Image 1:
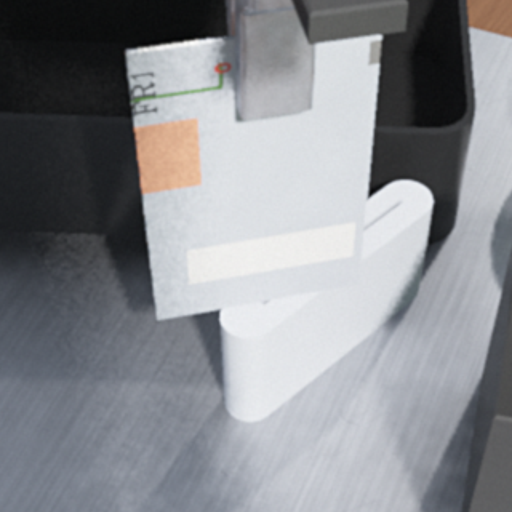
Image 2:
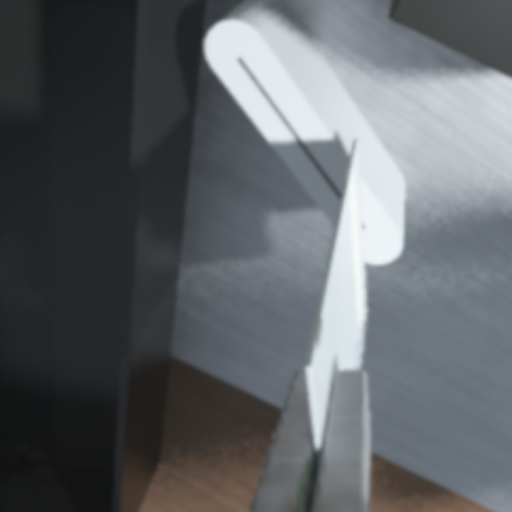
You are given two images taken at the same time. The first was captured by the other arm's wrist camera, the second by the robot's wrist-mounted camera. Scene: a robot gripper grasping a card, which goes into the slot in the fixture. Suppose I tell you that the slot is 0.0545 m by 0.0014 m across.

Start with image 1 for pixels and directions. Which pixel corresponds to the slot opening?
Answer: [334, 250]
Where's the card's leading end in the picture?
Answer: [259, 301]
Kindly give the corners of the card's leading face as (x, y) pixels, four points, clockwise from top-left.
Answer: [162, 316], [353, 283], [354, 285], [163, 319]
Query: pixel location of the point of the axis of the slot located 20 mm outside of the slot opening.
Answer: [337, 198]
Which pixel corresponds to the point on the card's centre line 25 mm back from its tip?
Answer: [258, 236]
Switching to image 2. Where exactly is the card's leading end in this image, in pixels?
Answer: [361, 230]
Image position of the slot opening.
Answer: [305, 149]
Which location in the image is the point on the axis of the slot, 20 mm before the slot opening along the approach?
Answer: [292, 182]
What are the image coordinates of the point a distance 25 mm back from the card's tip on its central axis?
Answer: [353, 281]
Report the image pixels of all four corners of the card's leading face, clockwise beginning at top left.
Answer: [354, 143], [357, 143], [366, 306], [363, 306]
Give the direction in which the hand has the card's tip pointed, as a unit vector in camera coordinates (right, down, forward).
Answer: [0.01, -0.51, 0.86]
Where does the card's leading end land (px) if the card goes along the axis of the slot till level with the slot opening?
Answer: [361, 230]
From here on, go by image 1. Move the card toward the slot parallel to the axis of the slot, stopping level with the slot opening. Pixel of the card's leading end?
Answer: [259, 301]
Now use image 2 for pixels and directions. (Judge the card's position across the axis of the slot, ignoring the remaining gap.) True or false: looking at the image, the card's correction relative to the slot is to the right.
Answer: False
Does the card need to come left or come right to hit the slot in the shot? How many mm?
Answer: Left, 19.2 mm
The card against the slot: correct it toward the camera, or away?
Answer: toward the camera
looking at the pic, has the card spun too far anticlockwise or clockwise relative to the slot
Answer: clockwise
